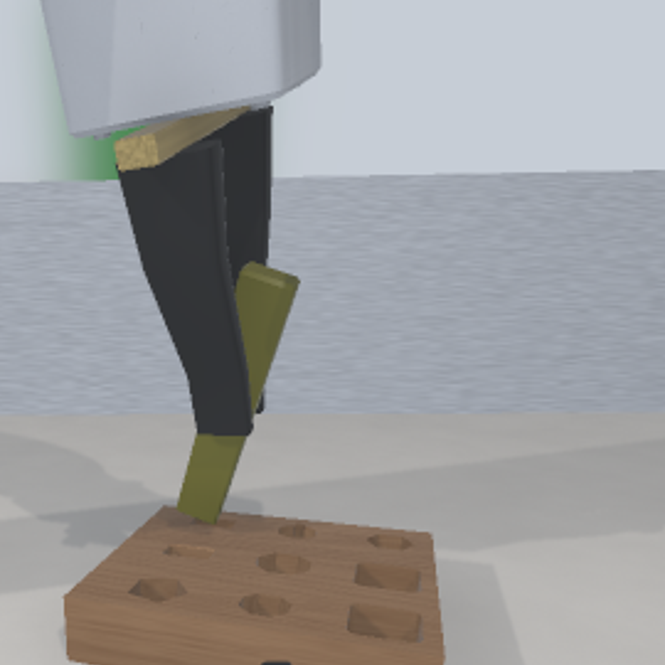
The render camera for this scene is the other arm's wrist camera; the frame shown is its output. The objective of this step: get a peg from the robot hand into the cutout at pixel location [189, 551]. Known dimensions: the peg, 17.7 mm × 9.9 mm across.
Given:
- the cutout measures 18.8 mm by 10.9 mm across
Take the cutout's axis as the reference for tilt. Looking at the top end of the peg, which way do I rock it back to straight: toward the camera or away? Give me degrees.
Away from the camera, 22.7°
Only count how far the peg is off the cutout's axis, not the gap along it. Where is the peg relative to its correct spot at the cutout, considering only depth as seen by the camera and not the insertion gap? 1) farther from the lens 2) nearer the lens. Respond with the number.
1
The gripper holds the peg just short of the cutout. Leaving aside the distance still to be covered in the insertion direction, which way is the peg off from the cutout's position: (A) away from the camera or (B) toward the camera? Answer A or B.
A
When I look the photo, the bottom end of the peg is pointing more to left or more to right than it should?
left
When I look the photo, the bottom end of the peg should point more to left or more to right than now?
right
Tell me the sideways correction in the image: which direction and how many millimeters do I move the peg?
Left, 3 mm
